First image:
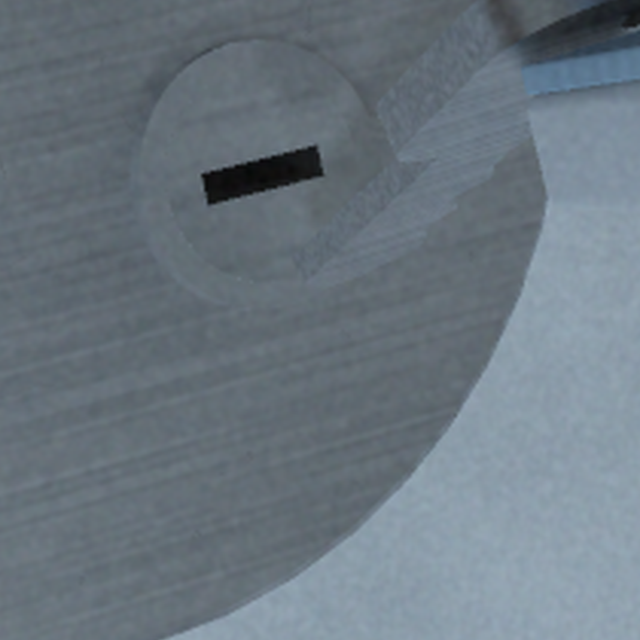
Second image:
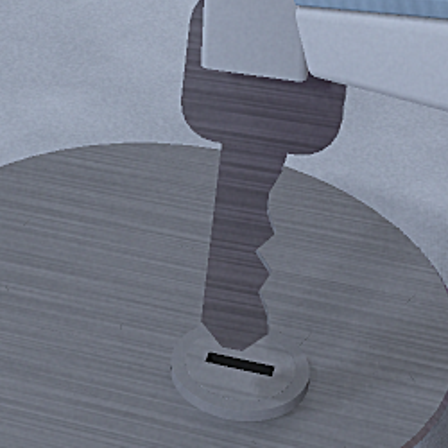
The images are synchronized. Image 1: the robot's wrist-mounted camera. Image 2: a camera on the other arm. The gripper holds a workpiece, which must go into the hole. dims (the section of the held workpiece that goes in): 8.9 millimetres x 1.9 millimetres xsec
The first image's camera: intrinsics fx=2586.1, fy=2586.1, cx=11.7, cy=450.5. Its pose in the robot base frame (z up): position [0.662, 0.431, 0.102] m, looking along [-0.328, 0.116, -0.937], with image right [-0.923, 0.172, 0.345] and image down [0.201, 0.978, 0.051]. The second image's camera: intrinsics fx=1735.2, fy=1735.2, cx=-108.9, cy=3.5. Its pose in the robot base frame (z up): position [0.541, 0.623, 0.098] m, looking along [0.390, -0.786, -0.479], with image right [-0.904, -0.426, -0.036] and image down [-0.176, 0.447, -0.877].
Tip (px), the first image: (339, 267)
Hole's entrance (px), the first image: (262, 174)
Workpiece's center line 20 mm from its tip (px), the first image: (459, 157)
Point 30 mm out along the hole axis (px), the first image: (484, 149)
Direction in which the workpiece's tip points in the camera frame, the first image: [-0.24, 0.27, 0.93]
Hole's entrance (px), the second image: (240, 364)
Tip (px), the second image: (233, 346)
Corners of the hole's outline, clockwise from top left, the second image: (208, 351), (275, 366), (271, 377), (205, 362)
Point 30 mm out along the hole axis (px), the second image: (253, 184)
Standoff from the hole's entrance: 8 mm
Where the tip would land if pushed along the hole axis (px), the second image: (229, 395)
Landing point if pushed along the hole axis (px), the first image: (283, 269)

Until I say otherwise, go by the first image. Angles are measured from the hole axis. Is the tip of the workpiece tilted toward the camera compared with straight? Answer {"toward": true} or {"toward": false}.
{"toward": false}

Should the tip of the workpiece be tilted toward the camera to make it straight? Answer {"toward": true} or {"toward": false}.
{"toward": true}

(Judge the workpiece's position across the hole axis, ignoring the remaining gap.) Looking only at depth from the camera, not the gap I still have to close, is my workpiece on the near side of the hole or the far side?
It's on the far side.

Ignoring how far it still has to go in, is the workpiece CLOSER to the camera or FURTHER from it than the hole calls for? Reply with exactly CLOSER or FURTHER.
FURTHER

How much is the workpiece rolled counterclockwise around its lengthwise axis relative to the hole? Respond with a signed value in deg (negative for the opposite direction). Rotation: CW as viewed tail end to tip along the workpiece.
+3

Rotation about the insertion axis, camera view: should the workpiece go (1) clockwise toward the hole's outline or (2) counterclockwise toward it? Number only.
1

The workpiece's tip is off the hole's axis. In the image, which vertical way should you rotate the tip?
Up

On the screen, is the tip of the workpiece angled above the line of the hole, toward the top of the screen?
No

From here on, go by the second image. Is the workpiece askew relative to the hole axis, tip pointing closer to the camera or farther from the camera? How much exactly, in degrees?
19 deg closer

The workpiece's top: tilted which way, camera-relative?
Away from the camera.
